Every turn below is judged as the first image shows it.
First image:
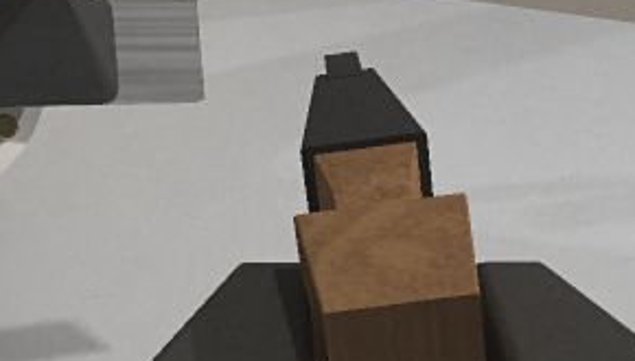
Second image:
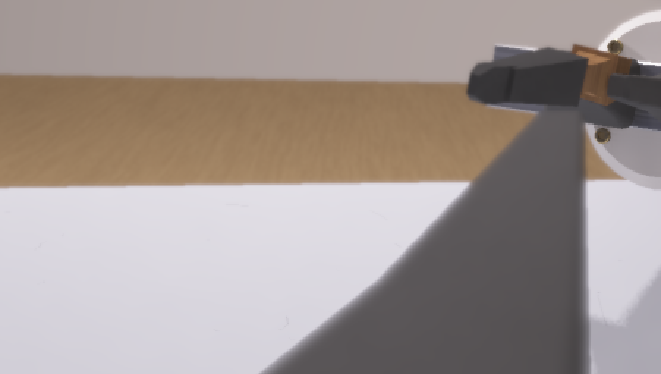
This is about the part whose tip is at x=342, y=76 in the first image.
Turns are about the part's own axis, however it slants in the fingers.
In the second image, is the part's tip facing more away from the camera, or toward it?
Toward
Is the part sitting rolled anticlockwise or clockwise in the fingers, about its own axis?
Anticlockwise
